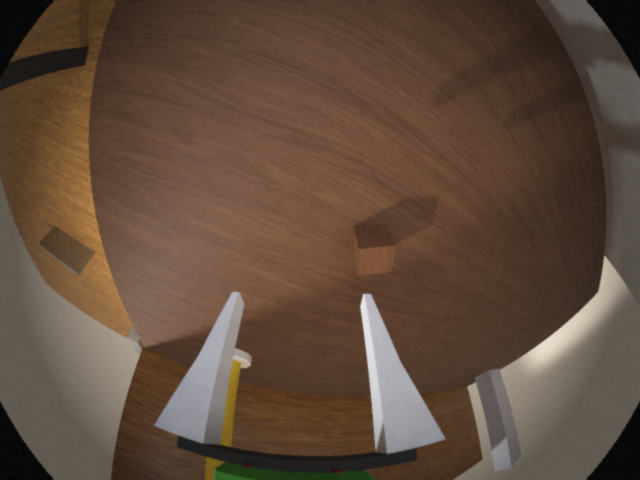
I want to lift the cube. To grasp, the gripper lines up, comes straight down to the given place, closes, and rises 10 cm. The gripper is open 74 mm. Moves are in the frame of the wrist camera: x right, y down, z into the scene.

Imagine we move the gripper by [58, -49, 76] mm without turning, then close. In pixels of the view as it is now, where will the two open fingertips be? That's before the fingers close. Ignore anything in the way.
[330, 225] and [406, 226]

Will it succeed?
No

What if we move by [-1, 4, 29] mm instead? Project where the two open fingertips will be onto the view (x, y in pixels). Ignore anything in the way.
[253, 293] and [352, 294]

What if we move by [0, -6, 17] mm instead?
[249, 283] and [357, 284]

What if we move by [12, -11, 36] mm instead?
[271, 273] and [368, 273]
